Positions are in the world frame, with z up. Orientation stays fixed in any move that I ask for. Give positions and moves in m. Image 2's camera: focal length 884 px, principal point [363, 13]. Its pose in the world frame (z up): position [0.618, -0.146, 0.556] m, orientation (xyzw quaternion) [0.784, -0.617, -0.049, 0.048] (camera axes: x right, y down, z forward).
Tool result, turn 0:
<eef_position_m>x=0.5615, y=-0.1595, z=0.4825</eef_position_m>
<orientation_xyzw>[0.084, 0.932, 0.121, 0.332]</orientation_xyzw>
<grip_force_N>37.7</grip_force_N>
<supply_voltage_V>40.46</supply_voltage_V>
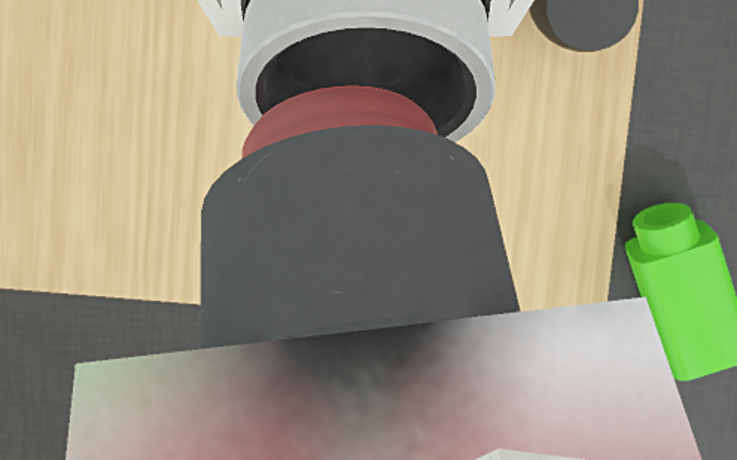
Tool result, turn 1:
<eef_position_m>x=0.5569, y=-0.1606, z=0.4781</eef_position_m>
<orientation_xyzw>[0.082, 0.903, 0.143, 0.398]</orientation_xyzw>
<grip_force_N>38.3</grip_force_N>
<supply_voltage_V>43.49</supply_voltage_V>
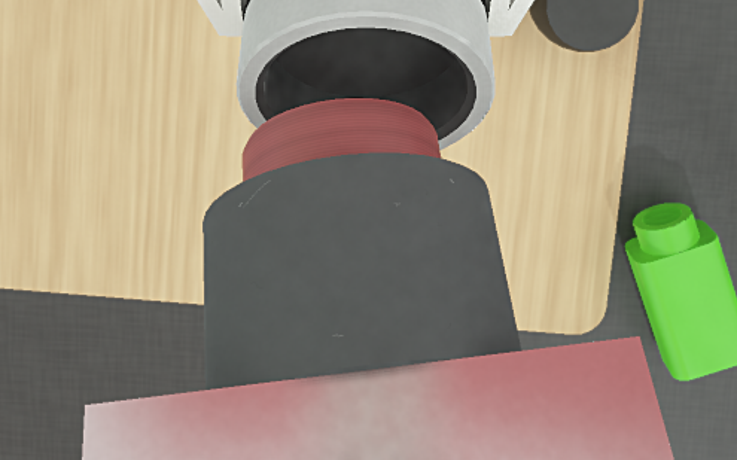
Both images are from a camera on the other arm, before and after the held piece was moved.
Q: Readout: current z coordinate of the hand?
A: 0.4781 m
